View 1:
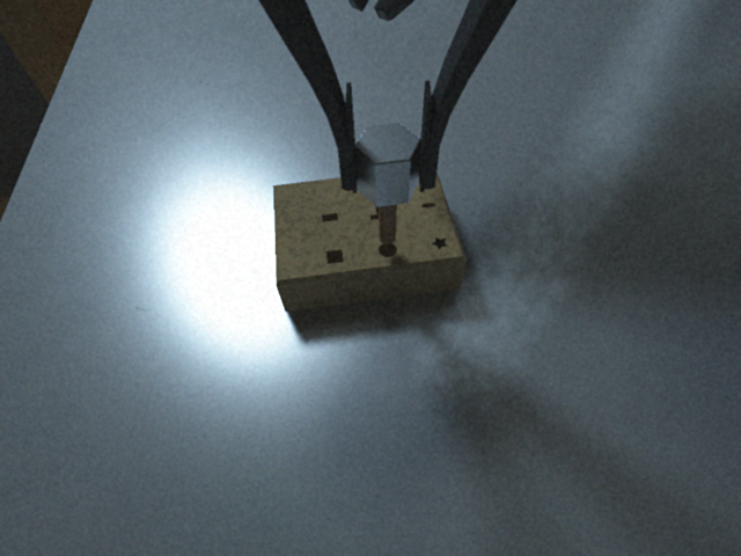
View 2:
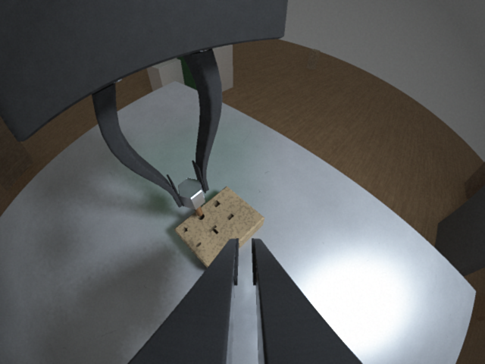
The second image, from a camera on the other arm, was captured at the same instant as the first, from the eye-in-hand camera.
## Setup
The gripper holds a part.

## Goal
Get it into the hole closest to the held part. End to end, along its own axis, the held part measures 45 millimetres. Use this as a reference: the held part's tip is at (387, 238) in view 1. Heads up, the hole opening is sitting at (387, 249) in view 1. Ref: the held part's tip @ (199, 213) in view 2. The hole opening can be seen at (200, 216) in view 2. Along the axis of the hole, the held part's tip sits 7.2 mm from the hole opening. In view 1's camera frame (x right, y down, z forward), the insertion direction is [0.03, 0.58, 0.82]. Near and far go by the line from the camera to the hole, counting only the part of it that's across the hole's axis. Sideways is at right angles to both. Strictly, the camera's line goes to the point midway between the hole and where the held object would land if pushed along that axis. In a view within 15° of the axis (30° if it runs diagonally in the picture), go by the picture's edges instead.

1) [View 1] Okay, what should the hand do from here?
It's lined up and straight, so guide it straight in.
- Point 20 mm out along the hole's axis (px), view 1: (387, 215)
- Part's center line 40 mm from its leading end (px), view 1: (387, 155)
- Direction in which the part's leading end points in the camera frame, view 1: [0.03, 0.58, 0.82]
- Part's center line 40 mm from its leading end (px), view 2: (190, 191)
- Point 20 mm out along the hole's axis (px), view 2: (197, 207)
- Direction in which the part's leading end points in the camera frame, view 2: [-0.02, 0.58, 0.81]
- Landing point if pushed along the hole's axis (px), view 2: (200, 216)
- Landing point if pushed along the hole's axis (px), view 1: (387, 249)
